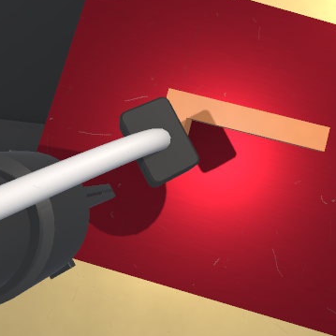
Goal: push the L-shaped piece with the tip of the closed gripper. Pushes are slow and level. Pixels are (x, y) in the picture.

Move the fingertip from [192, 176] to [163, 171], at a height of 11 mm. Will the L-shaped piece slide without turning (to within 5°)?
No.
